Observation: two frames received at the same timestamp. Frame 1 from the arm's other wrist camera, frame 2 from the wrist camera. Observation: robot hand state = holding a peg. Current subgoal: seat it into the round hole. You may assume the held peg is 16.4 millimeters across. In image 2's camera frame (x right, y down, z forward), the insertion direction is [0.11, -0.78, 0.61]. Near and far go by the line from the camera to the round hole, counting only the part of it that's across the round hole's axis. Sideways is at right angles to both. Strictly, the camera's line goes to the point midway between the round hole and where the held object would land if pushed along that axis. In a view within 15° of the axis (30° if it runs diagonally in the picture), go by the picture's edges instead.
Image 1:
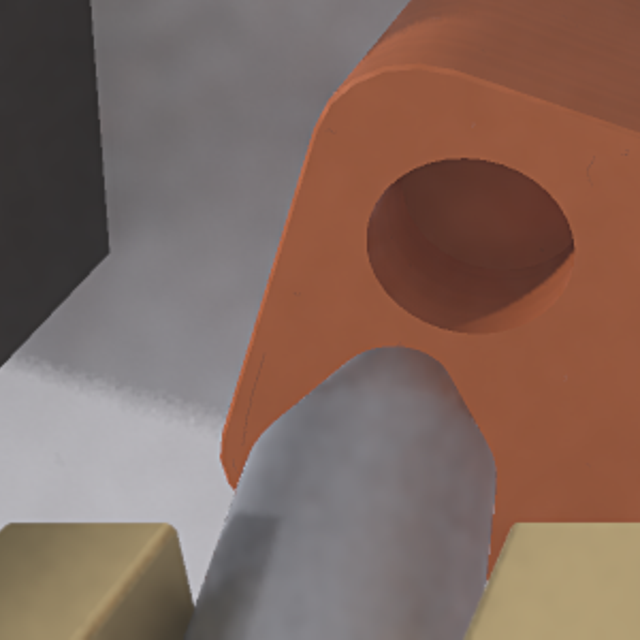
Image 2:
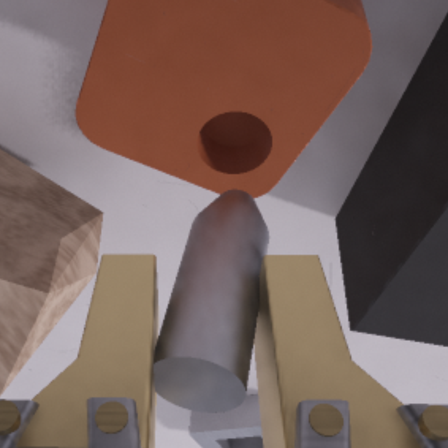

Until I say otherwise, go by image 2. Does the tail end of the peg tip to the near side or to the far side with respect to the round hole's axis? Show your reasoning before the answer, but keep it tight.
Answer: Tip at (236, 205)
30 mm back along its center line: (213, 308)
If it were straight, that would be at (232, 316)
The difference has a component of 5.9 px to the near side
At about 3.2 px/mm, that's 5.9 / 3.2 = 1.8 mm
Its tail end leans asin(1.8 / 30) = 3° that way, so its tip points to the far side
So: near side
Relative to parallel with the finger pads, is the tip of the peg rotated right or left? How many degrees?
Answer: right, 12°
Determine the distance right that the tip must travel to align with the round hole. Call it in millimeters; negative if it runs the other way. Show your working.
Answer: Tip at (236, 205), round hole at (234, 144)
Gap along the axis ≈ 21.7 mm
Pushed straight in, it lands at (238, 144)
Its miss has a component of 3.9 px right
Scale that way ≈ 4.12 px/mm
Offset = 3.9 / 4.12 = 0.9 mm
So: -0.9
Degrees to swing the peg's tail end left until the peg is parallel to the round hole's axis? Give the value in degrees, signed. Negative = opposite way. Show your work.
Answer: Tip at (236, 205)
30 mm back along its center line: (213, 308)
If it were straight, that would be at (232, 316)
The difference has a component of 19.8 px left
At about 5.47 px/mm, that's 19.8 / 5.47 = 3.6 mm
Its tail end leans asin(3.6 / 30) = 7° that way, so its tip points right
So: -7
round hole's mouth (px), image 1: (471, 248)
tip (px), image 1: (393, 393)
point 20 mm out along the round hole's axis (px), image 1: (412, 379)
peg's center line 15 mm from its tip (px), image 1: (360, 539)
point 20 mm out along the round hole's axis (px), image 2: (232, 199)
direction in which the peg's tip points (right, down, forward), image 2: [0.23, -0.73, 0.64]
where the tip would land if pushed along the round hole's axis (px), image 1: (460, 248)
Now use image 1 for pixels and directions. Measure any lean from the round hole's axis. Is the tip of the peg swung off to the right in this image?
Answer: No.
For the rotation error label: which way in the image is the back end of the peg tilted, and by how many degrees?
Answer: Right, 8°
